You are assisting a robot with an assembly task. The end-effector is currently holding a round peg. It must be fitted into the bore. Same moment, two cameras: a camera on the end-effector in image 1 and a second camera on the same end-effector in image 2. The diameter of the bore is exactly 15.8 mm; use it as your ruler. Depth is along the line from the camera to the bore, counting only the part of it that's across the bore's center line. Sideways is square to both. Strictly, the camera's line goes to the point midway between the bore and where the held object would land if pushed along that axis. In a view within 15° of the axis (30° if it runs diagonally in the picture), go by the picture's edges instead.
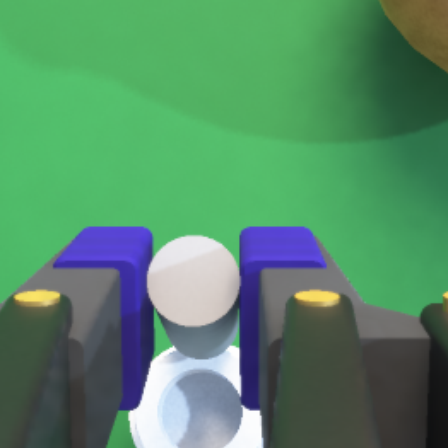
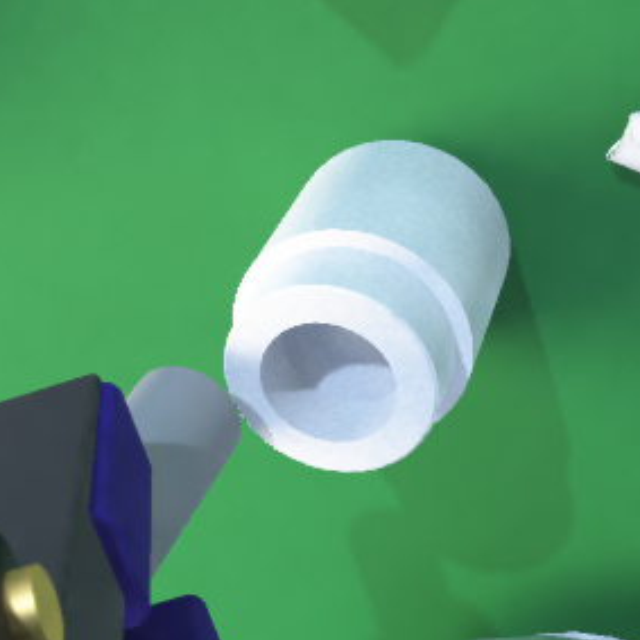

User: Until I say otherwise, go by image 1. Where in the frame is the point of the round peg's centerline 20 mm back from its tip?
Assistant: (198, 304)
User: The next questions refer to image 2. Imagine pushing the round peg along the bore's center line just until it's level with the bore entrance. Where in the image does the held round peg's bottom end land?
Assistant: (201, 392)
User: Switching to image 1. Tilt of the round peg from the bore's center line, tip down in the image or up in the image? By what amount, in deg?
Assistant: Down, 1 degree
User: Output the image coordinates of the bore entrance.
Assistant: (199, 411)
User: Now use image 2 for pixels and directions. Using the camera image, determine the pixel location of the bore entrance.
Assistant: (327, 384)
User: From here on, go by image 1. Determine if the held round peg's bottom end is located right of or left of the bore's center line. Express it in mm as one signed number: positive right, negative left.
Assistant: 0.6
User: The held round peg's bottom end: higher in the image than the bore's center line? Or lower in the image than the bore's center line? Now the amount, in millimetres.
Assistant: Higher, 15.7 mm
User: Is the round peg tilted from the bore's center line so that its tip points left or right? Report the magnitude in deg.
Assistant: Left, 2 degrees
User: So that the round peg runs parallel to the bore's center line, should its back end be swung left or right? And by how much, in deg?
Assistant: Left, 2 degrees
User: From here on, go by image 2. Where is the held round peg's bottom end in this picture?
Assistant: (186, 416)
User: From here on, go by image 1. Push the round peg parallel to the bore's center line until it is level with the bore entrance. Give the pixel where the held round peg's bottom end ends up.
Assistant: (203, 326)
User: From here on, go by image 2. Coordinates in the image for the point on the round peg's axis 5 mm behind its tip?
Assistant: (168, 440)
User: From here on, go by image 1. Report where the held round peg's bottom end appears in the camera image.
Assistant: (201, 323)
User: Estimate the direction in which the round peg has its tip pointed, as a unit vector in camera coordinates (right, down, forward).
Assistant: [0.00, 0.24, 0.97]
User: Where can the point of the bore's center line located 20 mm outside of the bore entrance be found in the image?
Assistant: (192, 405)
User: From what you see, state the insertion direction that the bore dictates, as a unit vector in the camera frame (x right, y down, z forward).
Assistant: [0.03, 0.22, 0.97]
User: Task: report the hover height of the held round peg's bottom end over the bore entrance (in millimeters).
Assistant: 5.0 mm
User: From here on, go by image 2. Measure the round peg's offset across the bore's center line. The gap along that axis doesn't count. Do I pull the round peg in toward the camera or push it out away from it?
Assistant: Pull it in toward the camera, 10.1 mm.
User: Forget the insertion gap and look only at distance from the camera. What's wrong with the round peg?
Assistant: Too far from the camera.
